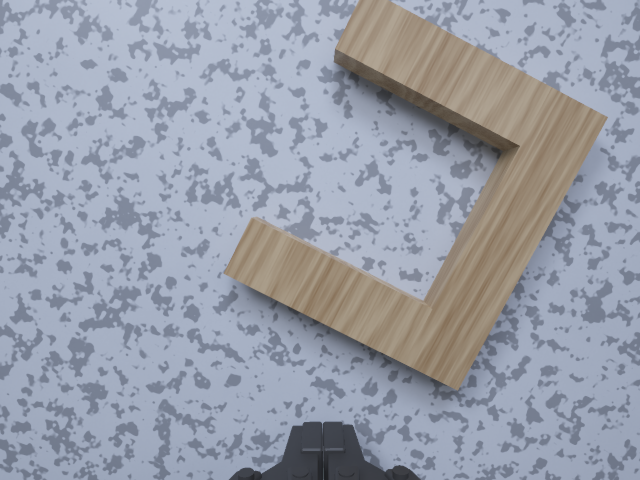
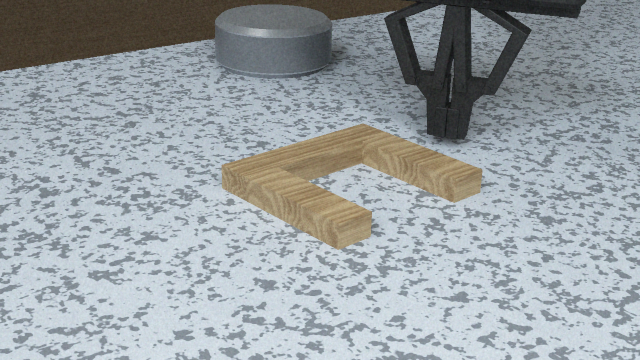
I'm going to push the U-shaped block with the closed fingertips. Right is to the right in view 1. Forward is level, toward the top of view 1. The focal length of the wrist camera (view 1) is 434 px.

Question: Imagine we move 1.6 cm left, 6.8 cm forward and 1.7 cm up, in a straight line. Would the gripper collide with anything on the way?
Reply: No
